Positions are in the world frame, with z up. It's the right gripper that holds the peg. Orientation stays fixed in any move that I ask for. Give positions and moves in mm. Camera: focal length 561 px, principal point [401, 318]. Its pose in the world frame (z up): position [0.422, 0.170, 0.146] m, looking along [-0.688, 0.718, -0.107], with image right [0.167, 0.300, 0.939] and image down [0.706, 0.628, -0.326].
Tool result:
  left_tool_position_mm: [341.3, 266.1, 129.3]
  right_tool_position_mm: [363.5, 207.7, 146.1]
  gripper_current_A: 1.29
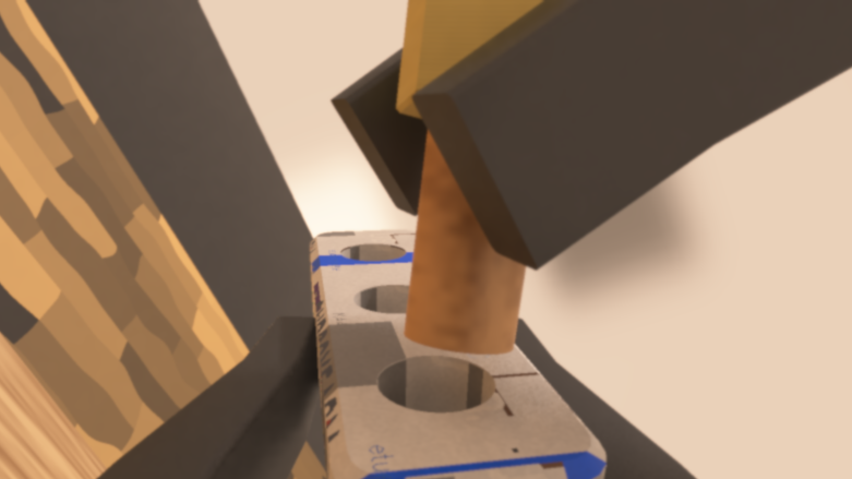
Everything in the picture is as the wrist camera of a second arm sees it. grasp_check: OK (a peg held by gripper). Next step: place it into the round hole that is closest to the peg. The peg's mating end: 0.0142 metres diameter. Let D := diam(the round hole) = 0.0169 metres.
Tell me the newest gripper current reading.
1.29 A

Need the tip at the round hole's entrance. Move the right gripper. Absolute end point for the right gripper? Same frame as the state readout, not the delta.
[362.3, 216.2, 141.0]

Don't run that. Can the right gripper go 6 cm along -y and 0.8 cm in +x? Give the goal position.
[371.5, 147.7, 146.1]
